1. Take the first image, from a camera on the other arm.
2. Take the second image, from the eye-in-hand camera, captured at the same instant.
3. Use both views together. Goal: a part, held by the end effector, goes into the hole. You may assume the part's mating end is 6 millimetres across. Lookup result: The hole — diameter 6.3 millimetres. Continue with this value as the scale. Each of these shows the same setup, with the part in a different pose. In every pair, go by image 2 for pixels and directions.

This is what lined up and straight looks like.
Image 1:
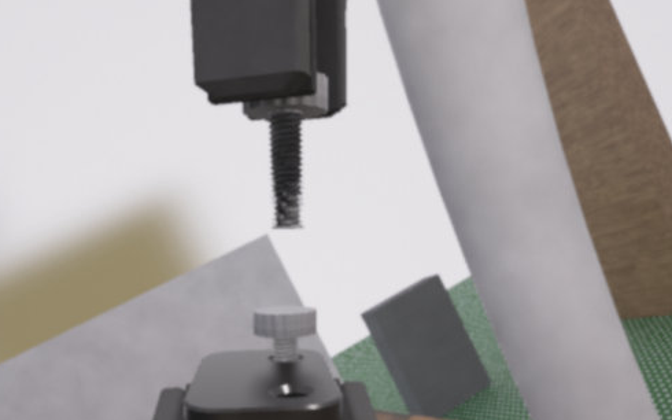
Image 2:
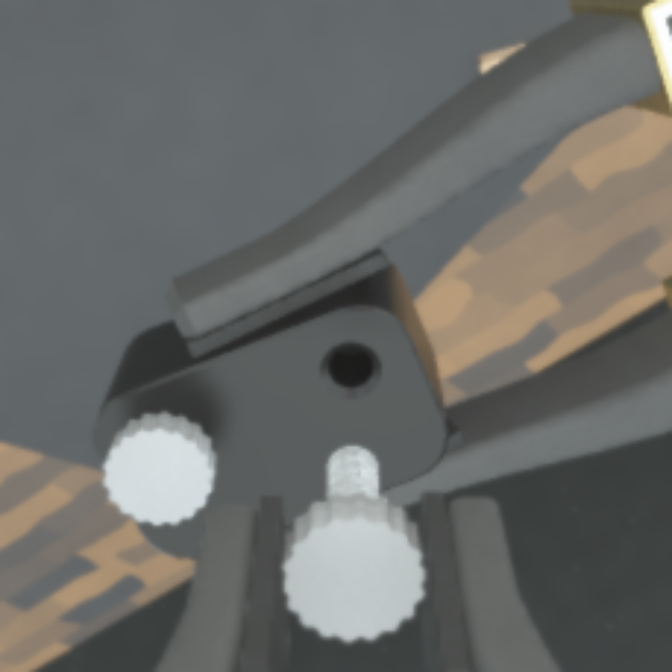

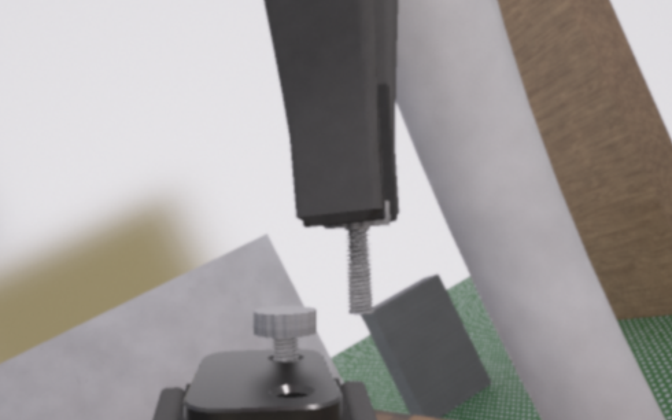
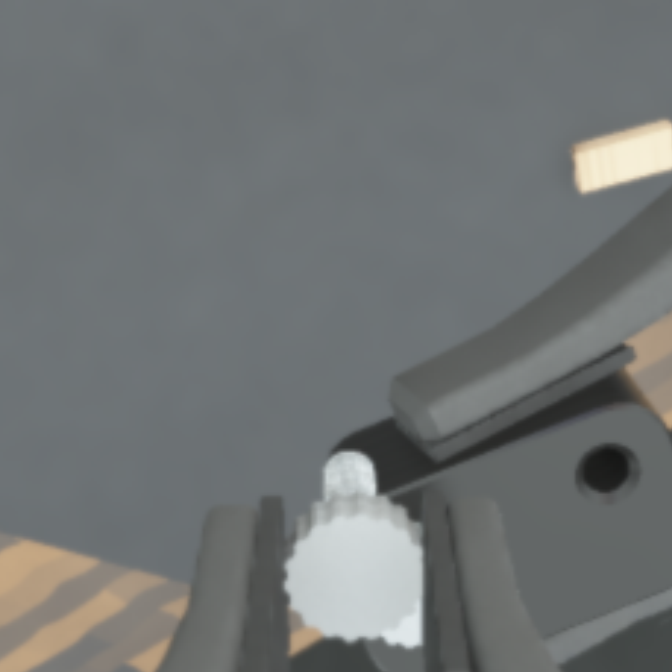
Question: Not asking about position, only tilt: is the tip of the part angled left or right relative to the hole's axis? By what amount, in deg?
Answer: 1° right
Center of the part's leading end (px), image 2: (348, 473)
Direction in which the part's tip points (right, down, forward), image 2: [-0.09, -0.35, 0.93]
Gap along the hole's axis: 9.5 mm

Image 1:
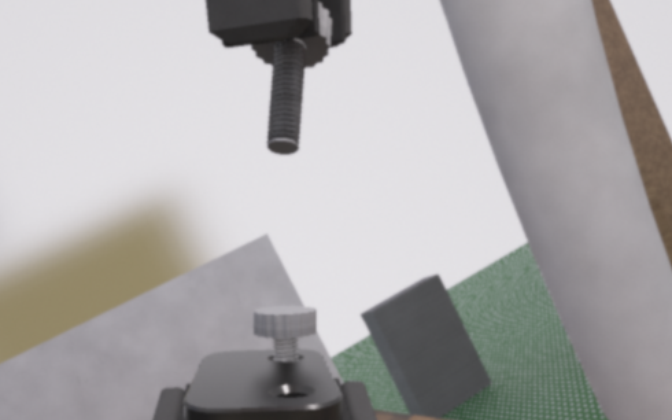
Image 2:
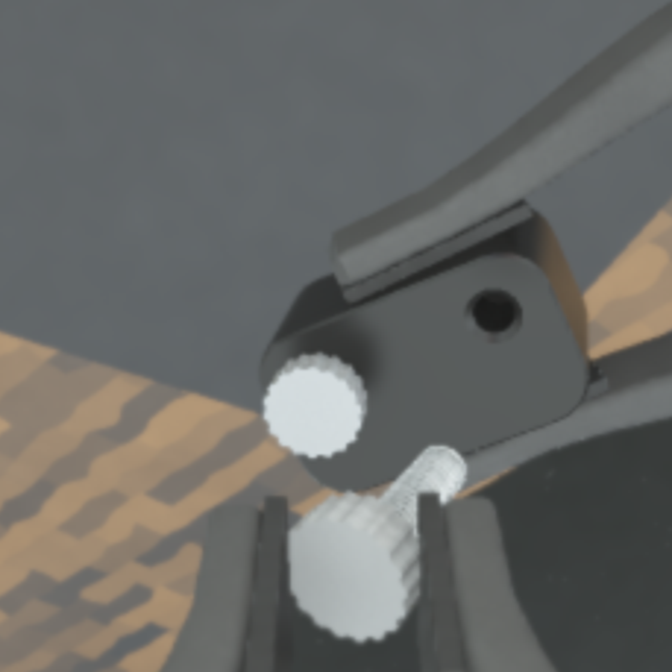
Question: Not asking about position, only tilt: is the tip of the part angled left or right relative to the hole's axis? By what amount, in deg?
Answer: 19° right
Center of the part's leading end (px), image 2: (444, 467)
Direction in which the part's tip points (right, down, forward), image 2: [0.43, -0.40, 0.81]
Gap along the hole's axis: 43.0 mm

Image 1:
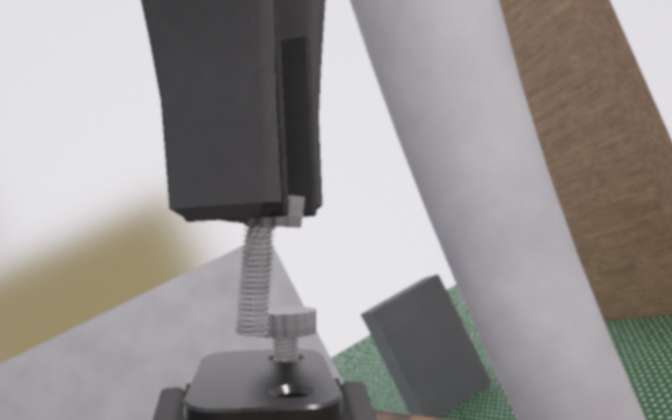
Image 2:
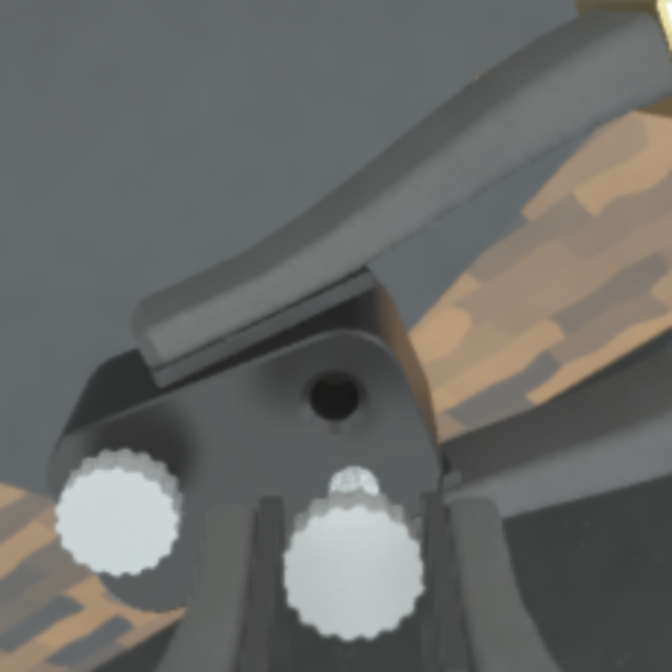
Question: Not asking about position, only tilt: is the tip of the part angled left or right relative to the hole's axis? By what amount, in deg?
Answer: 1° right
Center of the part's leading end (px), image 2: (354, 490)
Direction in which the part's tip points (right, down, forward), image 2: [-0.05, -0.24, 0.97]
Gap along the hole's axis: 10.9 mm
